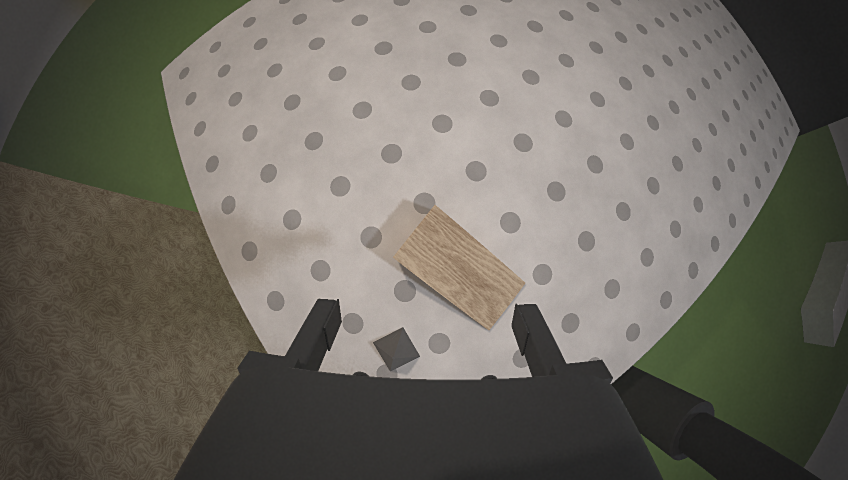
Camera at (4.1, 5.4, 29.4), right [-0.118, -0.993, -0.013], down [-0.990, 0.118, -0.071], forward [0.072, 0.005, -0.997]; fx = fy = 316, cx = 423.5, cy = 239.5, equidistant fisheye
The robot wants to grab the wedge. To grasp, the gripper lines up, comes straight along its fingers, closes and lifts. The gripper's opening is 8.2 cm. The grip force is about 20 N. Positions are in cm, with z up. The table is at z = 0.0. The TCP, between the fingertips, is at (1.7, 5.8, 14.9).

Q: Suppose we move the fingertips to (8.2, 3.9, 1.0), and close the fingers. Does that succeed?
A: No

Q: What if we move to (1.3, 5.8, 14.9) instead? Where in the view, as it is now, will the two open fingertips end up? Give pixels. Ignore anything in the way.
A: (341, 319) and (513, 323)

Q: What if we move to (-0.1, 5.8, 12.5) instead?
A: (356, 337) and (505, 340)

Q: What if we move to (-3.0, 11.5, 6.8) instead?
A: (307, 360) and (413, 369)

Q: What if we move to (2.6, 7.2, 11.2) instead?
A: (332, 289) and (470, 294)

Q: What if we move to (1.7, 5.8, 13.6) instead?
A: (347, 307) and (506, 311)

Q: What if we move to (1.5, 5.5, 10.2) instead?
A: (365, 303) and (497, 306)

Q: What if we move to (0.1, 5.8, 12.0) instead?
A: (358, 331) and (502, 334)

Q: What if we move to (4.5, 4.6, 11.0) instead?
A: (371, 252) and (510, 255)
